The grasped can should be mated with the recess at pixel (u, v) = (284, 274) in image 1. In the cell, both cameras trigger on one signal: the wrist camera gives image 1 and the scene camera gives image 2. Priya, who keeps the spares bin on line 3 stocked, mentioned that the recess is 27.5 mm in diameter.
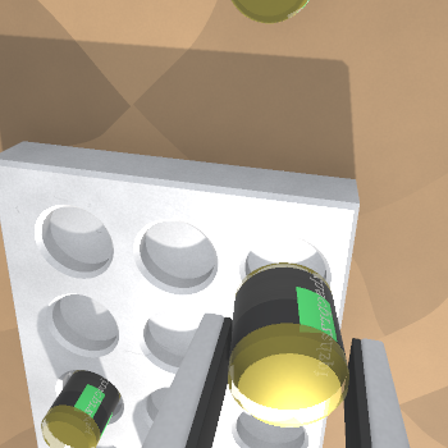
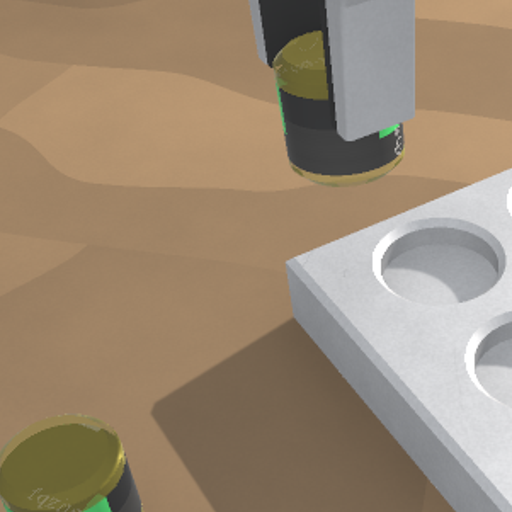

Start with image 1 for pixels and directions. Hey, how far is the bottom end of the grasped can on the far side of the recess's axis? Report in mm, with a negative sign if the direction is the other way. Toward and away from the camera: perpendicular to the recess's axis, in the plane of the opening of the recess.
-20.4
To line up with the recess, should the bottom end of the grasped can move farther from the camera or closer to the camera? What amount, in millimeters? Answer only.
Farther, 20.4 mm
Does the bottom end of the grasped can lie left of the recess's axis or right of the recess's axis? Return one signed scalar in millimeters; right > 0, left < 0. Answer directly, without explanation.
0.5
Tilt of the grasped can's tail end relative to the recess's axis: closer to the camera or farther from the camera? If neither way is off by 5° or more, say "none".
none
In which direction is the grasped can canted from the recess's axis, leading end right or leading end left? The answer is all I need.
Left
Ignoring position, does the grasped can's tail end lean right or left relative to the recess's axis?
Right
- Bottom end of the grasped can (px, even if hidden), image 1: (283, 296)
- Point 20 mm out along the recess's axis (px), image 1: (278, 318)
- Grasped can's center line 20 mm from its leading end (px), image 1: (287, 371)
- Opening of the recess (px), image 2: (439, 259)
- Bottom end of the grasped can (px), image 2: (348, 163)
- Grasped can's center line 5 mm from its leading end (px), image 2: (345, 140)
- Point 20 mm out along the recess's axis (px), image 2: (437, 190)
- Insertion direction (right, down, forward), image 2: [-0.03, 0.70, 0.71]
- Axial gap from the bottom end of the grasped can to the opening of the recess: 34.8 mm
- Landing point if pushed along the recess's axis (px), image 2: (360, 290)
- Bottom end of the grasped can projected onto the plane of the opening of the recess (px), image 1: (293, 221)
